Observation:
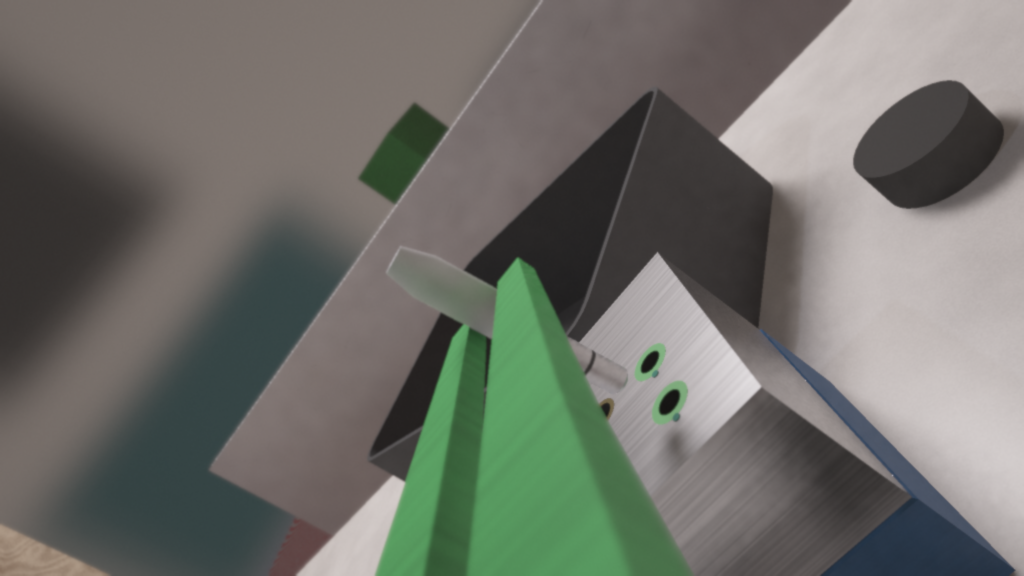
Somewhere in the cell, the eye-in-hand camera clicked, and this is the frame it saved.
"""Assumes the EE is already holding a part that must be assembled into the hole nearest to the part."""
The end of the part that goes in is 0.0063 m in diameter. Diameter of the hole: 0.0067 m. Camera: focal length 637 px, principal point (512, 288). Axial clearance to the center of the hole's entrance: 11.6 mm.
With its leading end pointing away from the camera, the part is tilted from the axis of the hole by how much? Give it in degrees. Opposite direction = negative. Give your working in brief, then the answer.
If it were straight, the part would be seen about 63° from end-on
It's seen about 65° from end-on
Its back end leans 65 - 63 = 2° away from the camera, so its leading end points toward the camera
Final answer: -2
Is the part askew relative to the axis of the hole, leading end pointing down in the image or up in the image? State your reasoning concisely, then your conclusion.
Leading end at (622, 382)
50 mm back along its center line: (416, 272)
If it were straight, that would be at (429, 252)
The difference has a component of 24.4 px down in the image
At about 5.04 px/mm, that's 24.4 / 5.04 = 4.8 mm
Its back end leans asin(4.8 / 50) = 6° that way, so its leading end points up in the image
Final answer: up
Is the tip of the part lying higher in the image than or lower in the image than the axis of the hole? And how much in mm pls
2.4 mm lower
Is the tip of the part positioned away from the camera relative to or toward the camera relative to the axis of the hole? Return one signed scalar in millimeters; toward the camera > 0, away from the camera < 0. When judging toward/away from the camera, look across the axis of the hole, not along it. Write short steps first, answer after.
Leading end at (622, 382), hole at (669, 402)
Gap along the axis ≈ 11.6 mm
Pushed straight in, it lands at (661, 410)
Its miss has a component of 1.9 px away from the camera
Scale that way ≈ 2.44 px/mm
Offset = 1.9 / 2.44 = 0.8 mm
Final answer: -0.8
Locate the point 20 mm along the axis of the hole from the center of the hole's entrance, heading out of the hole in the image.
(599, 354)
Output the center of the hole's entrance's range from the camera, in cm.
14.6 cm
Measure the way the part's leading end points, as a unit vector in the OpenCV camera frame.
[0.86, 0.47, 0.21]
